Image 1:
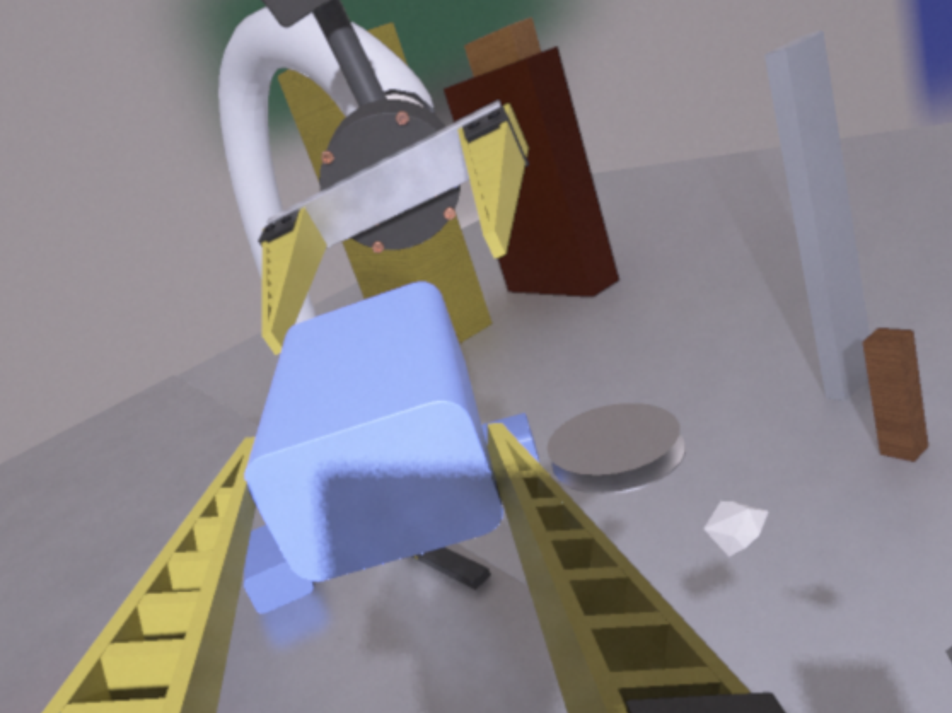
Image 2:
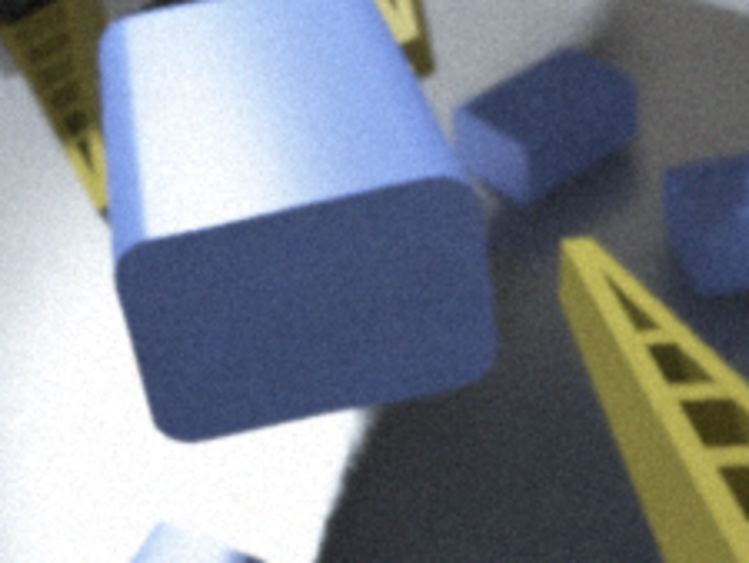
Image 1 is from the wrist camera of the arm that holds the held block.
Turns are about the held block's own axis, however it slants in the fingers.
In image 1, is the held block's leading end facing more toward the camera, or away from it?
Away

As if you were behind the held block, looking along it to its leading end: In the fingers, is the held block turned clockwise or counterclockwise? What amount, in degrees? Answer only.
18 deg counterclockwise

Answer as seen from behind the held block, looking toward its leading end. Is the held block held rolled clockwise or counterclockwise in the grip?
Counterclockwise
